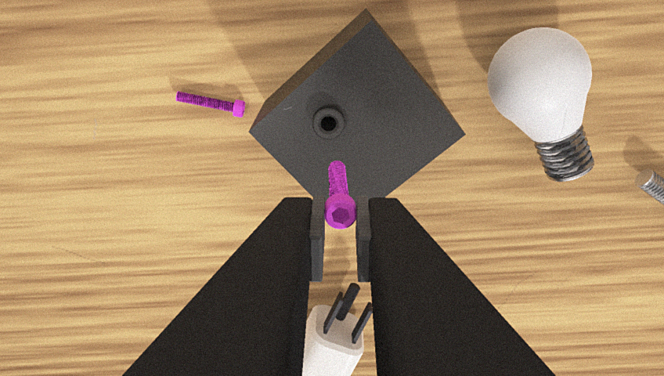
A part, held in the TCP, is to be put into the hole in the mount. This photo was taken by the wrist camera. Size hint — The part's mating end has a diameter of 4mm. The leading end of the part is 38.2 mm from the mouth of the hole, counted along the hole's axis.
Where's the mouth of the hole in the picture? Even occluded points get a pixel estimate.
x=328, y=124
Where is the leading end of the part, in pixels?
x=336, y=168
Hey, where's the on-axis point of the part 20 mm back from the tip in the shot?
x=339, y=204
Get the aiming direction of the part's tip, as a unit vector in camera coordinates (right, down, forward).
[-0.02, -0.40, 0.91]
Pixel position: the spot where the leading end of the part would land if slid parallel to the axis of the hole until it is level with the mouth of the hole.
x=337, y=121
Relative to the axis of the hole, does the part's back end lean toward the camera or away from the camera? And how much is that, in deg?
0°
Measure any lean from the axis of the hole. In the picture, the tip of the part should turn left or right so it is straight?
right
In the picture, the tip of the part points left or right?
left
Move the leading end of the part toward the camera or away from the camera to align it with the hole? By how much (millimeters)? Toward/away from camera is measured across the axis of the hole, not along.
Away, 1.1 mm
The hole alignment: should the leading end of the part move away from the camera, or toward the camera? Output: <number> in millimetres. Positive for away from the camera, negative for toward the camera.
1.1
